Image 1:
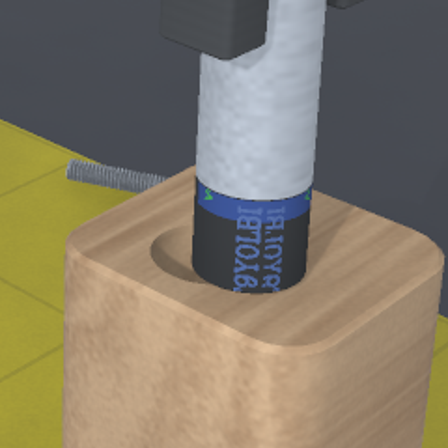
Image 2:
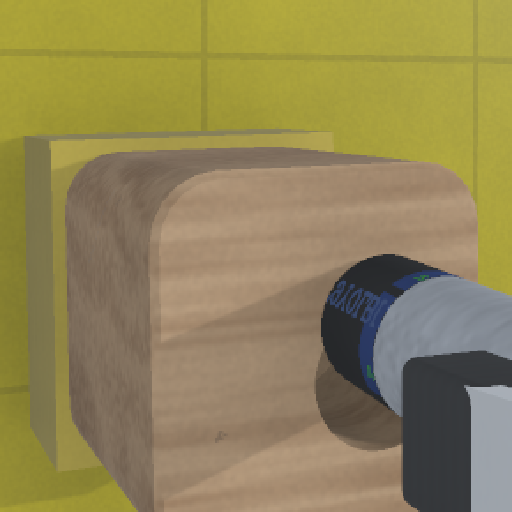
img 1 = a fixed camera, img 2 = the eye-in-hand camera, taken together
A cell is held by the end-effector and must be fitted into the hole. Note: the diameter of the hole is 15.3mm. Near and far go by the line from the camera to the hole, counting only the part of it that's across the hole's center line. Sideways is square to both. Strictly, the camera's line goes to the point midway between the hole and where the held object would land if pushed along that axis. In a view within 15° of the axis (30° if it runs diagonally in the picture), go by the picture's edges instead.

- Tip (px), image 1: (248, 268)
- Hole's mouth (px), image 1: (209, 253)
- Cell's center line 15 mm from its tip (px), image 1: (254, 159)
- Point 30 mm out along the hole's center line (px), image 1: (221, 39)
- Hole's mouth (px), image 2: (381, 378)
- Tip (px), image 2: (382, 321)
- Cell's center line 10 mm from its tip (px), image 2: (427, 344)
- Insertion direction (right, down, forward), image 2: [-0.38, -0.02, 0.92]
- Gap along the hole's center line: 0.5 mm
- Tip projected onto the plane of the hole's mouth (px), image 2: (380, 320)
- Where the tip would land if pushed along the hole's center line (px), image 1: (248, 271)
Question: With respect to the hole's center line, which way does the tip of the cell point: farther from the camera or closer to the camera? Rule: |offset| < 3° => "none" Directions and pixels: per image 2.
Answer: none
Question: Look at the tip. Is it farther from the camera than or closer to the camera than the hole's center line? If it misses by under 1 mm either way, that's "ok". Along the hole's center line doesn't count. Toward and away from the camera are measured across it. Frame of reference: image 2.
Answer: Closer
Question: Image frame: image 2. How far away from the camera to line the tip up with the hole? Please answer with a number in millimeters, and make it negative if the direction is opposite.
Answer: 2.8
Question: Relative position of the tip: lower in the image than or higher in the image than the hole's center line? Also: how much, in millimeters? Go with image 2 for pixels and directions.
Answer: 5.5 mm higher
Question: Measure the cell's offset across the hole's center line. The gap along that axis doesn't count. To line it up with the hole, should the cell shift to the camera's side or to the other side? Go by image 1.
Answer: the other side
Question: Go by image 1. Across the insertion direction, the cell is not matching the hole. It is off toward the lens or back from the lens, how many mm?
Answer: Toward the lens, 3.6 mm.
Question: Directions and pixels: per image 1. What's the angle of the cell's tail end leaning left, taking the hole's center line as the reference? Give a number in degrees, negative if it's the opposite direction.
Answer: 0
